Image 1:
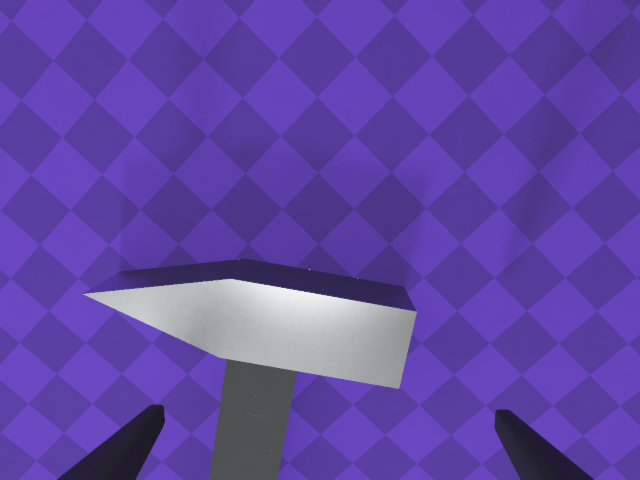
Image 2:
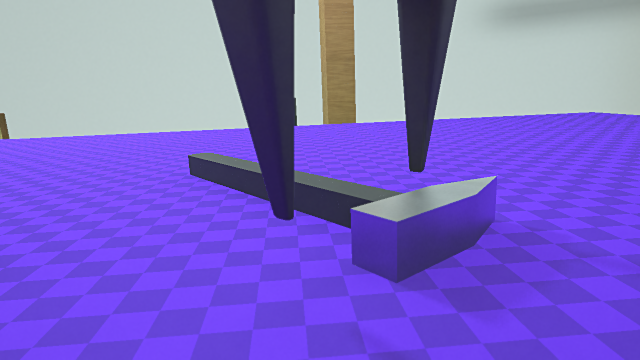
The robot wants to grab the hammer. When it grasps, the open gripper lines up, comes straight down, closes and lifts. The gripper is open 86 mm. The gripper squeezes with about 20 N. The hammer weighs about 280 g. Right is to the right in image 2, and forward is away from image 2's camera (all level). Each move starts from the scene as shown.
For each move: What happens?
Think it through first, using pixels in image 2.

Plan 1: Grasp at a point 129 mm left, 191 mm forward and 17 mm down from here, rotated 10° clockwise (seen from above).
Open fingertips: (141, 170) and (237, 156)
Their height above the table: 6 mm
Way in: clear.
Between the pads: nothing. They close 11 mm to the side of it.
Answer: The fingers miss it, and close on air.

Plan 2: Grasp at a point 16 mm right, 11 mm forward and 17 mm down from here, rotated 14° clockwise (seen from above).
Open fingertips: (318, 244) and (461, 202)
Their height above the table: 6 mm
Way in: clear.
The fingers overlap it by 10 mm from their tips.
Width at the pads: 19 mm
Once gripped, the pads press on it head-on.
Weight: about 280 g
Center of mass: (396, 213), 2 mm horizontally from the middle of where it's gripped
The pads can hold that.
Answer: It's held firmly, and lifts cleanly.

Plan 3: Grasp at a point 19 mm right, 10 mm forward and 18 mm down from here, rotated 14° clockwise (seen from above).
Open fingertips: (325, 246) and (466, 204)
Their height above the table: 5 mm
Way in: clear.
The fingers overlap it by 11 mm from their tips.
Width at the pads: 19 mm
Once gripped, the pads press on it about 5° from head-on.
Weight: about 280 g
Center of mass: (396, 213), 2 mm horizontally from the middle of where it's gripped
The pads can hold that.
Answer: It's held firmly, and lifts cleanly.
